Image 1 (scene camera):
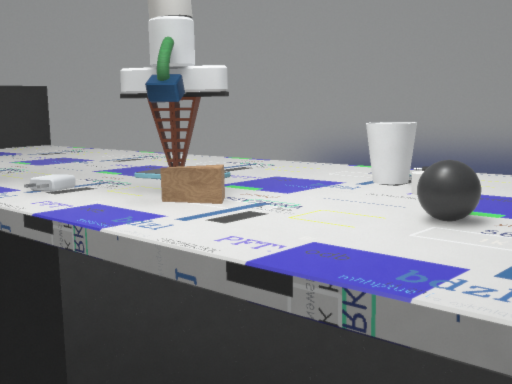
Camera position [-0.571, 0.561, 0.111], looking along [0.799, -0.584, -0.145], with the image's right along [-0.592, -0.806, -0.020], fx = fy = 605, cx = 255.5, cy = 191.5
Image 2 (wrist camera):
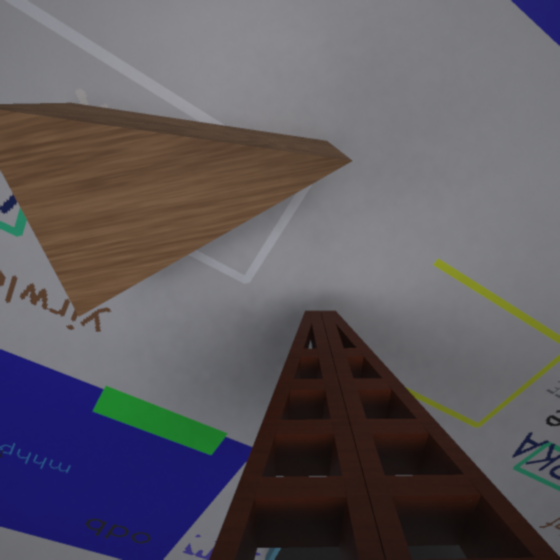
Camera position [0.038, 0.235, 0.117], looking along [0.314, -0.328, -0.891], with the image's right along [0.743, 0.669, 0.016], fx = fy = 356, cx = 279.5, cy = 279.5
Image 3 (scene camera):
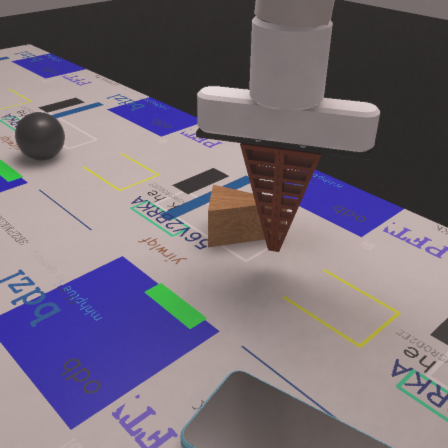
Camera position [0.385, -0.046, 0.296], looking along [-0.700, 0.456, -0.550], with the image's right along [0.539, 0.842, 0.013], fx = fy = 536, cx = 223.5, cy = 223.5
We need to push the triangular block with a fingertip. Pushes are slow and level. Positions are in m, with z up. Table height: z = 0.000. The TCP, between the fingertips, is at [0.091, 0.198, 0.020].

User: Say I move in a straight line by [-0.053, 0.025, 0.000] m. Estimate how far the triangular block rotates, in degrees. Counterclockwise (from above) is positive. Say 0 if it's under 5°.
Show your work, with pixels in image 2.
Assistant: The push goes from [319, 317] to [242, 141].
In image 2, it goes mostly up.
The center of mass is at [159, 185].
The push's line passes right of the center of mass.
Pushing up, right of the center of mass, turns it counterclockwise.
Answer: 32

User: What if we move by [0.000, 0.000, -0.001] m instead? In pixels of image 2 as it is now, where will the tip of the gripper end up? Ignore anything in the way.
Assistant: [319, 315]

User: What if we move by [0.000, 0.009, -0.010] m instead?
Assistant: [335, 284]

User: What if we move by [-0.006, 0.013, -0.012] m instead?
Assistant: [330, 261]
